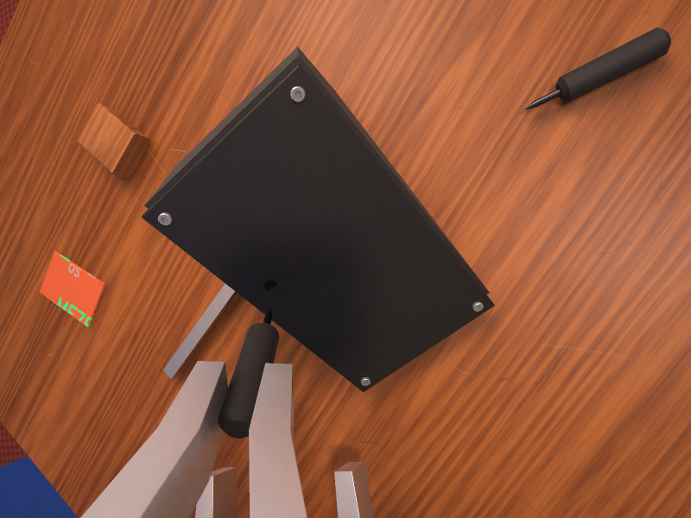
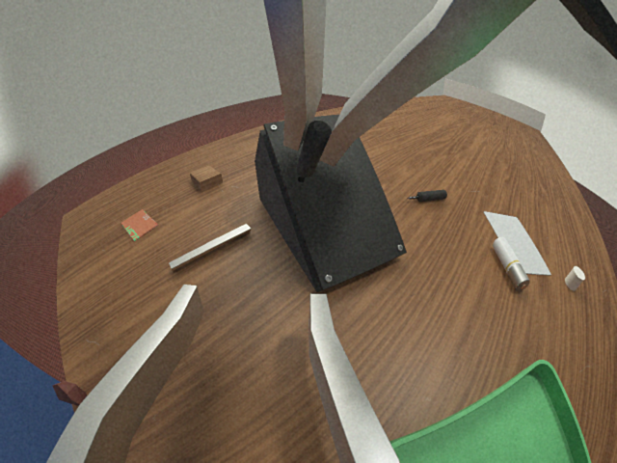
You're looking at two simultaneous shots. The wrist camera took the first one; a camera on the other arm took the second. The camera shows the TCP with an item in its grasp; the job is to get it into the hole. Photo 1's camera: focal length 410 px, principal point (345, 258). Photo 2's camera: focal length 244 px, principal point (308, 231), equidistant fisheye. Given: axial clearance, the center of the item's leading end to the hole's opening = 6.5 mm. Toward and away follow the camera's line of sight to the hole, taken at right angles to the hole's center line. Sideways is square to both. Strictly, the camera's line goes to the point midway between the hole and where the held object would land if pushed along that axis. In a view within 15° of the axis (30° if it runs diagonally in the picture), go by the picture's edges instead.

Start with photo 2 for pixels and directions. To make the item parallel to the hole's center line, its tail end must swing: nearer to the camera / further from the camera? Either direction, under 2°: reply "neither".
neither
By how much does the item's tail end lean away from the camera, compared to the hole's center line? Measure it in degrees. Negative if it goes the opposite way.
1
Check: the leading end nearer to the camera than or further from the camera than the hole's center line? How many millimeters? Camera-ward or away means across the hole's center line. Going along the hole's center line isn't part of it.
nearer, 5.4 mm
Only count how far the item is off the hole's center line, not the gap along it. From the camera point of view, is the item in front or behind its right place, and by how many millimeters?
In front, 5.4 mm
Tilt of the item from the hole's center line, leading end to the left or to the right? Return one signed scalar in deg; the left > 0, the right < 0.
-6
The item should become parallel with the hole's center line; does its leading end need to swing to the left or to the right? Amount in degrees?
left, 6°
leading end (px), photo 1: (270, 308)
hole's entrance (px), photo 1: (270, 285)
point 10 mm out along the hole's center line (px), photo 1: (269, 301)
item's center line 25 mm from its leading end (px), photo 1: (257, 354)
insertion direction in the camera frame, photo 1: [-0.11, -0.50, 0.86]
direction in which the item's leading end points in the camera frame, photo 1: [0.00, -0.47, 0.88]
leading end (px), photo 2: (300, 182)
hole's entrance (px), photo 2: (301, 179)
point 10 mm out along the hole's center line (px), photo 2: (305, 172)
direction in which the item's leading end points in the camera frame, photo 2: [-0.19, 0.28, 0.94]
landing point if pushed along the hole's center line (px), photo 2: (298, 186)
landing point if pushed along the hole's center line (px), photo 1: (271, 297)
